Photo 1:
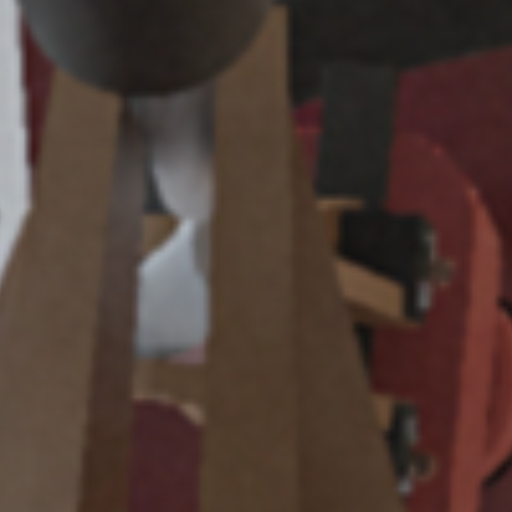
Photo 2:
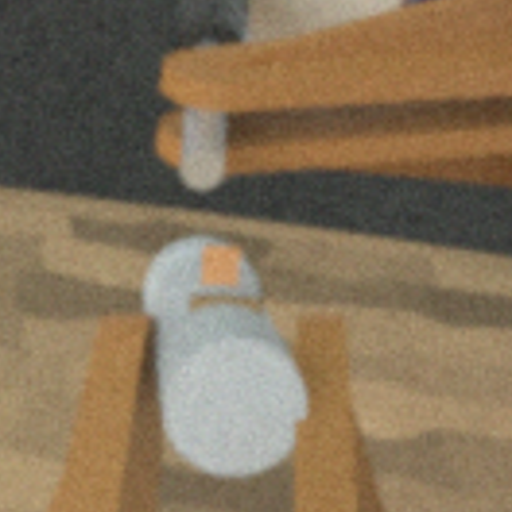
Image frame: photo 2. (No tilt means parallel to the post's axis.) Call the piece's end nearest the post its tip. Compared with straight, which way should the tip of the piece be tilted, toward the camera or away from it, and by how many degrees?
Toward the camera, 18°

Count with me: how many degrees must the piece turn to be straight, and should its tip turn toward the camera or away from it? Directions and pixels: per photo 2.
18 degrees, toward the camera.

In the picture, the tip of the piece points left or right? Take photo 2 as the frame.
left

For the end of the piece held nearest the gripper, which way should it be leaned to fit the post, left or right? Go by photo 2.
left

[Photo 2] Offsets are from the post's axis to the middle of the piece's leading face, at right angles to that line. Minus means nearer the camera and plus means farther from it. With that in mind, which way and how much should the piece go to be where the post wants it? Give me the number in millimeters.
-4.5 mm

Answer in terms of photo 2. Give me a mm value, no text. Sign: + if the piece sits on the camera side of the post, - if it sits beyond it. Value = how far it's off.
-4.5
